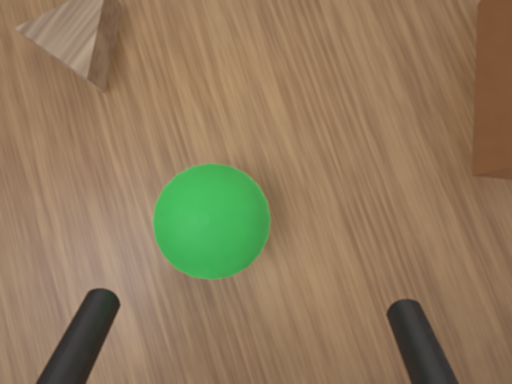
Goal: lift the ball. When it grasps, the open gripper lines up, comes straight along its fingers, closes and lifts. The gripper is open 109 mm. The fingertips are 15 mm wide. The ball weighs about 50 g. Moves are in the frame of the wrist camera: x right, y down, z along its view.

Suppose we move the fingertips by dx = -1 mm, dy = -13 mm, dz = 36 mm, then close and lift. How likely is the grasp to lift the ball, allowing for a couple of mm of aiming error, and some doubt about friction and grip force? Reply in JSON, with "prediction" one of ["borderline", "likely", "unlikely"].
{"prediction": "unlikely"}

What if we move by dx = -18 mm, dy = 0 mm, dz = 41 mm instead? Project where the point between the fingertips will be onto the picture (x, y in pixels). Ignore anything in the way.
(220, 276)

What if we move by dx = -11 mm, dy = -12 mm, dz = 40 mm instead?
(232, 254)
